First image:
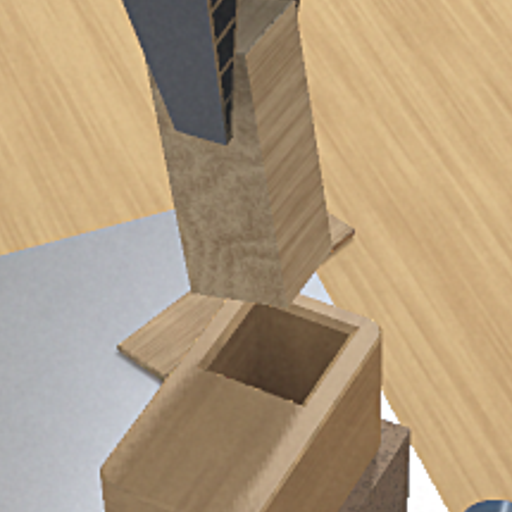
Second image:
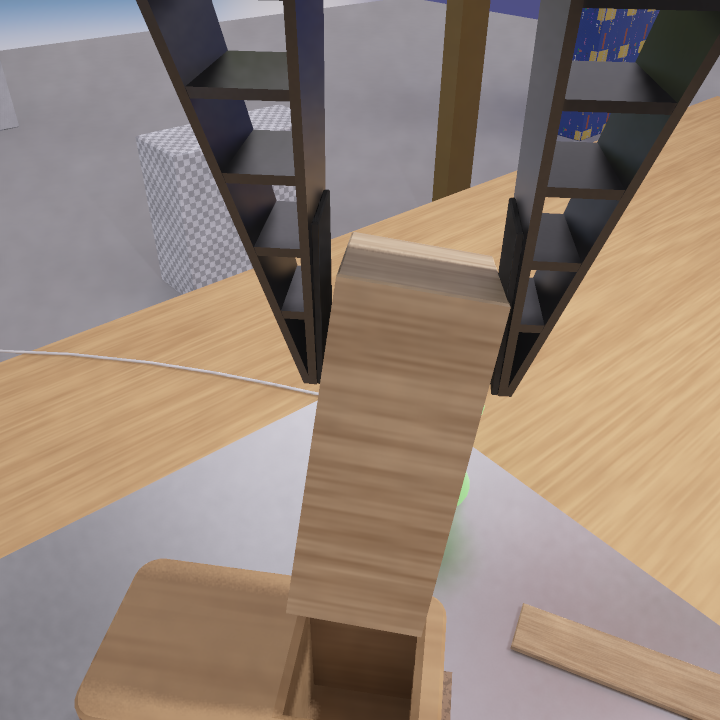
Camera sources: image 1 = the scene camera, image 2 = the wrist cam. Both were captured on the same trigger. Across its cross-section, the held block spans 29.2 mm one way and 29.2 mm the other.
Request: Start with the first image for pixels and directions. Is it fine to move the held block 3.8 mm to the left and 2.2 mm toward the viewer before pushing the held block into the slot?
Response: Not yet. That move goes the wrong way. Swing the held block's tail end 7° to the right and 12° toward the viewer, pivoting on its lower end. Roll it 3° clockwise, as seen from its tail end. Move the held block 3.8 mm to the right and 2.2 mm toward the viewer. Then slide it straight in.
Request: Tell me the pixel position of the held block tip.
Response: (262, 272)
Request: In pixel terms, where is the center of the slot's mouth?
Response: (278, 347)
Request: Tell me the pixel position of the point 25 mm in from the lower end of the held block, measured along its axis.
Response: (249, 194)
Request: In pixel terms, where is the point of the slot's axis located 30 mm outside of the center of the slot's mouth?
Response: (276, 270)
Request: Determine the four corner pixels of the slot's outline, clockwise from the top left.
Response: (256, 295), (350, 329), (301, 400), (206, 364)
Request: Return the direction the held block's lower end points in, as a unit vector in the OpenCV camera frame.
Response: [0.13, 0.79, 0.60]
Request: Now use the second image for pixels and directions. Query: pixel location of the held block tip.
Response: (358, 577)
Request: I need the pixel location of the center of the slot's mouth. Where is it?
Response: (354, 660)
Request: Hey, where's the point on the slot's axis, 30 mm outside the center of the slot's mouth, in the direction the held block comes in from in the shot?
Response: (355, 587)
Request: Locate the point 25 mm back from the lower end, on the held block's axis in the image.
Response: (376, 490)
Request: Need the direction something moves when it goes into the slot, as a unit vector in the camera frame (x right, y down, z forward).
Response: [-0.01, 0.81, 0.59]
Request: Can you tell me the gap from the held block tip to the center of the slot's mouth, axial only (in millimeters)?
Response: 27.5
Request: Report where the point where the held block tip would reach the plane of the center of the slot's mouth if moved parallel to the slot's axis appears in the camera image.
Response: (357, 644)
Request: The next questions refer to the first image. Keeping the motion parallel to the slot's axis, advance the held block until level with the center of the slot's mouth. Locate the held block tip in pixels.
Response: (265, 341)
